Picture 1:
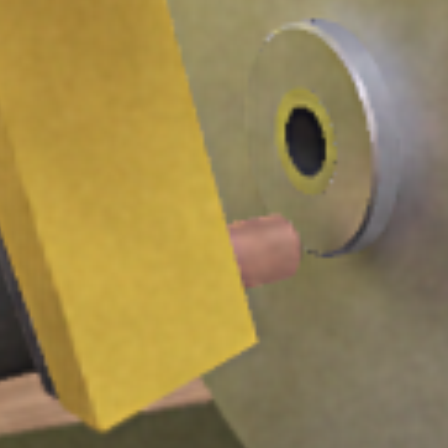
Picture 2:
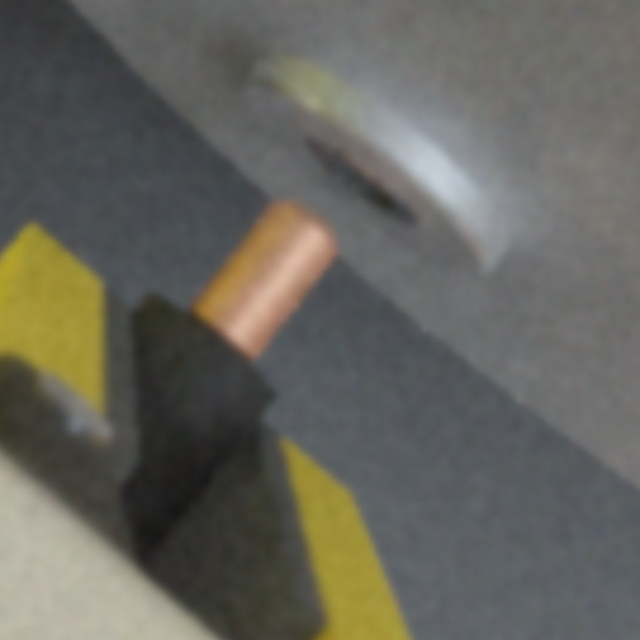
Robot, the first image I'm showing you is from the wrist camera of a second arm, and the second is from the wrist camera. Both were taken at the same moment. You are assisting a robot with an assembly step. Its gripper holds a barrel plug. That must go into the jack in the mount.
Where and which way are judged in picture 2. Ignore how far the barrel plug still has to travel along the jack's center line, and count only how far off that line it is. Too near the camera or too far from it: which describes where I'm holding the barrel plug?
Too far from it.
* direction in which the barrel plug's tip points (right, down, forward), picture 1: [0.84, -0.19, 0.51]
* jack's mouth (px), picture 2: (360,180)
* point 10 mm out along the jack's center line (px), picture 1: (204,160)
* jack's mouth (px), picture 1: (305,141)
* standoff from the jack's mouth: 2.3 mm
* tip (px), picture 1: (288,245)

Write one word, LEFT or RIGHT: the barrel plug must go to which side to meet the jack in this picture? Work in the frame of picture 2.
RIGHT

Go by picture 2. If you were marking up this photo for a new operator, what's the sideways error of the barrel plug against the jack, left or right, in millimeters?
Left, 0.9 mm
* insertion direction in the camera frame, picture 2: [0.64, -0.75, 0.17]
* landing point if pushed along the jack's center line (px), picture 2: (333,191)
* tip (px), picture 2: (312,218)
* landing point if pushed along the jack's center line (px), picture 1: (311,240)
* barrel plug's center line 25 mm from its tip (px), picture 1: (22,303)
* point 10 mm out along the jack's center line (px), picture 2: (265,300)
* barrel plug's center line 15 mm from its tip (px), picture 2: (174,391)
